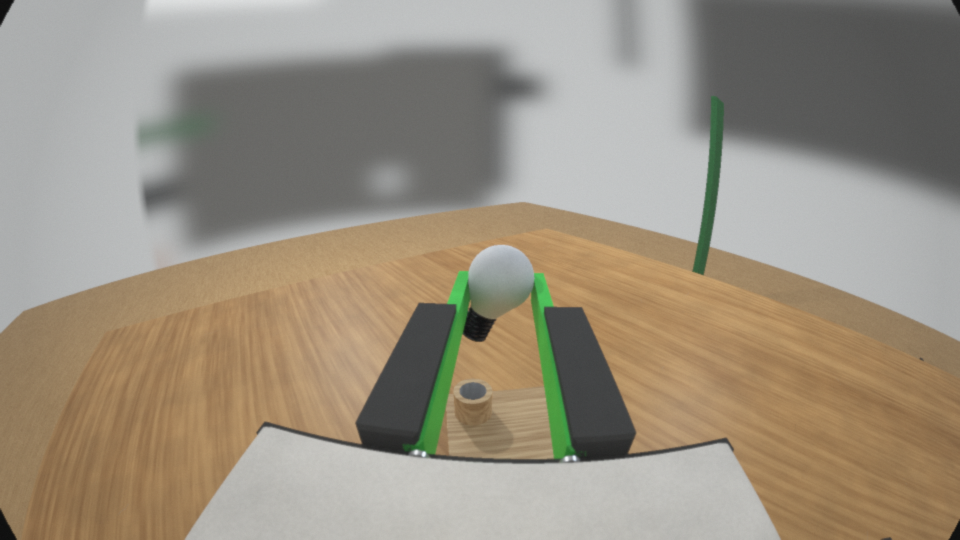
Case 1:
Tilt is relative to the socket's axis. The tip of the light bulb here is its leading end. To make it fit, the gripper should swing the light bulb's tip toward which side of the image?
Right
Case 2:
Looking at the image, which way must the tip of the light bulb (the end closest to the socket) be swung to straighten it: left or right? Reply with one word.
right
